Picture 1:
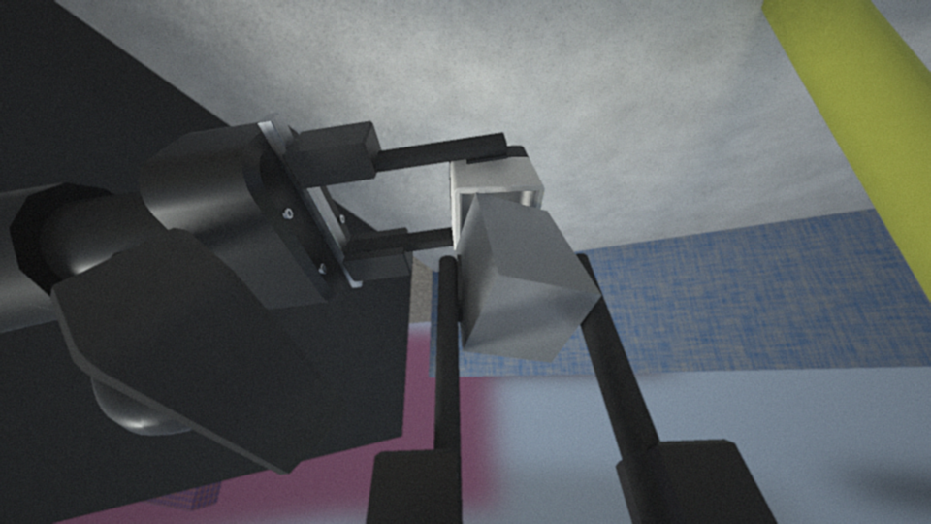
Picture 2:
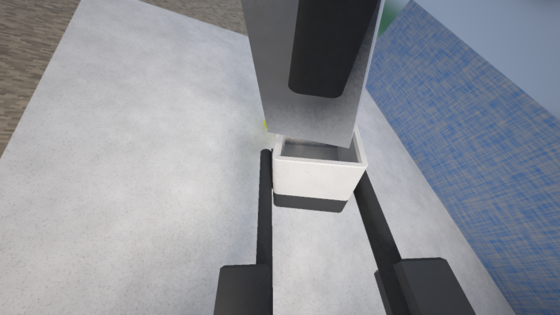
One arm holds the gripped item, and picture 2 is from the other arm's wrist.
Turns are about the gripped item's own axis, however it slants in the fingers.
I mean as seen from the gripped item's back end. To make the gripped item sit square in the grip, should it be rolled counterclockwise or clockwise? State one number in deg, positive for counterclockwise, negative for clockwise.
17

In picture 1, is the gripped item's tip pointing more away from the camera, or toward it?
Away
